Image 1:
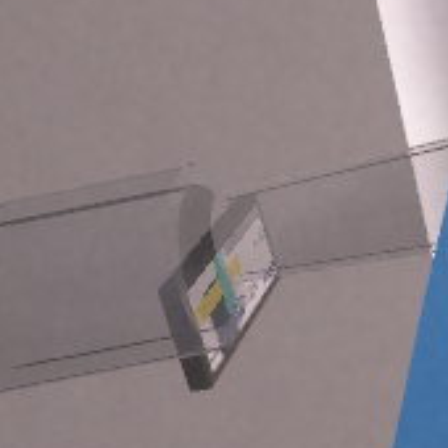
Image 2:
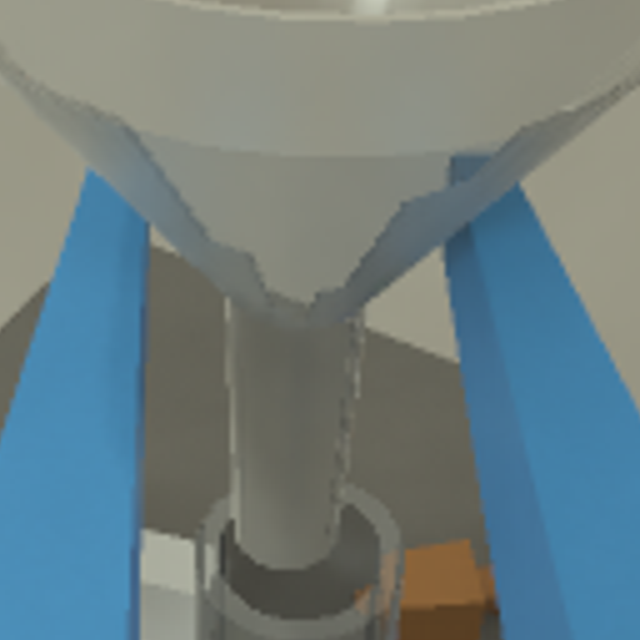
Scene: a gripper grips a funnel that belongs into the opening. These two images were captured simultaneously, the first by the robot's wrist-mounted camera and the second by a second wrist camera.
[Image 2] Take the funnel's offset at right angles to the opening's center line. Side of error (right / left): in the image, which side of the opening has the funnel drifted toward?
Left

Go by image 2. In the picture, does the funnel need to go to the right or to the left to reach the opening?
It needs to go to the right.

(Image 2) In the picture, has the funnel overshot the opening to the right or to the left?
It has overshot to the left.
